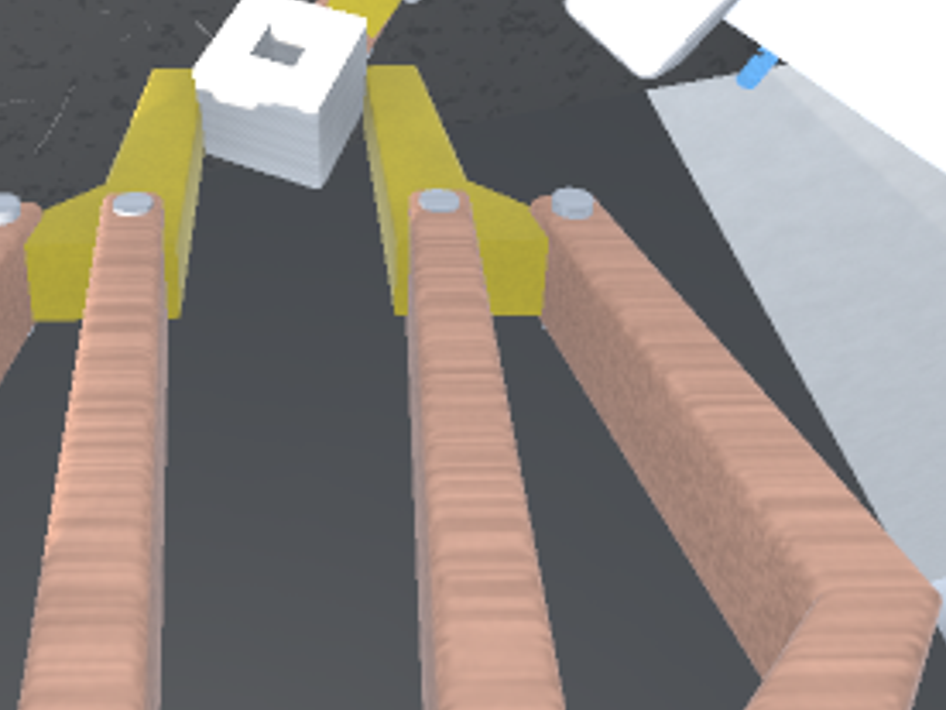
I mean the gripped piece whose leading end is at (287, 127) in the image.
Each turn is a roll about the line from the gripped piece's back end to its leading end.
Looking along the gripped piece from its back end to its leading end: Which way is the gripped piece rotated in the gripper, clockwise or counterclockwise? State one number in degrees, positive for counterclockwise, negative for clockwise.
-25
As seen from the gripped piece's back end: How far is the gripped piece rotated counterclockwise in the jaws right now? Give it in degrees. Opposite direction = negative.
-25
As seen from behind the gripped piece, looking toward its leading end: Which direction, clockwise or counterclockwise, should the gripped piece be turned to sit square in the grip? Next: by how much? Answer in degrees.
Counterclockwise, 25°
